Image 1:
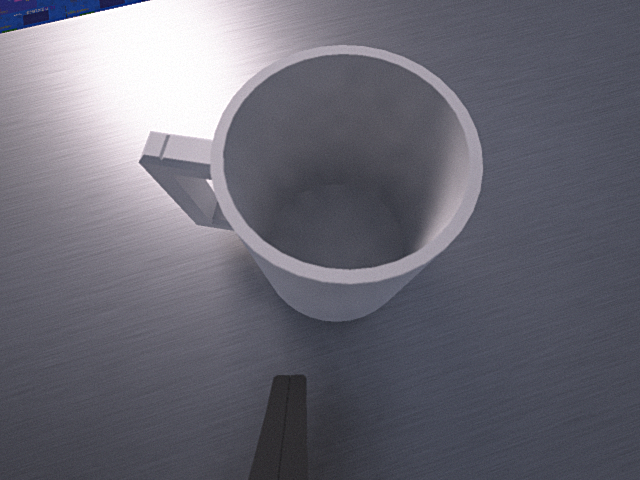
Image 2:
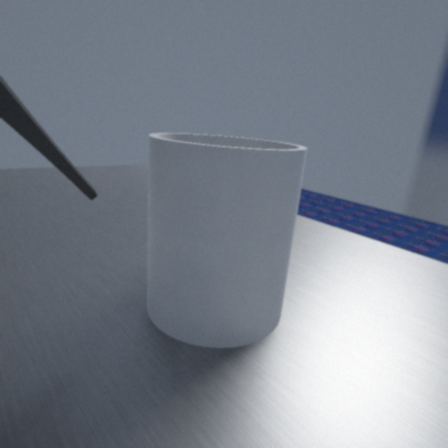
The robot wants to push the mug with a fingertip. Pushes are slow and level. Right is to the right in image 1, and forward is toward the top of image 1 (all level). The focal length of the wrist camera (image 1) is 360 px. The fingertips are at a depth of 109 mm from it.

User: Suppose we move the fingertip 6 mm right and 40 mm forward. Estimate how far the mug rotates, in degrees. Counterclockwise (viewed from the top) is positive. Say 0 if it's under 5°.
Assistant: 0
